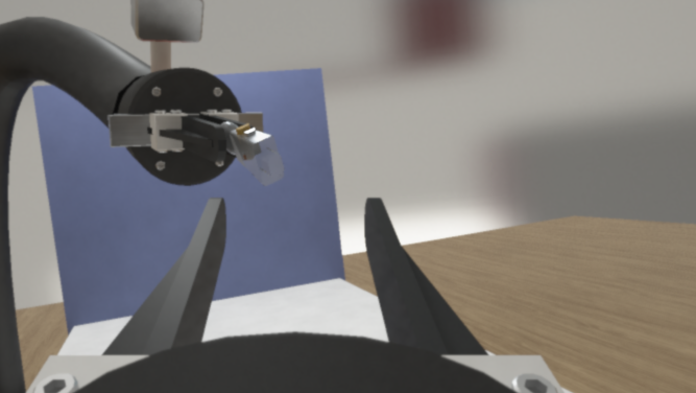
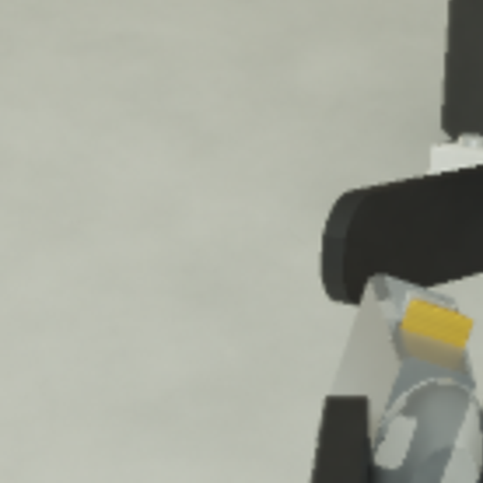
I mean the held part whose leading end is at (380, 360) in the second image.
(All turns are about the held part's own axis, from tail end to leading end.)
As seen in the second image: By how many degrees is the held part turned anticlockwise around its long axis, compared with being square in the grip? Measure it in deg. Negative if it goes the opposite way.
-19

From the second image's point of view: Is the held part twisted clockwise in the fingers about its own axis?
Yes

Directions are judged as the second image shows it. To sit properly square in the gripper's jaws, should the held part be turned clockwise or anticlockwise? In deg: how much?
19° anticlockwise
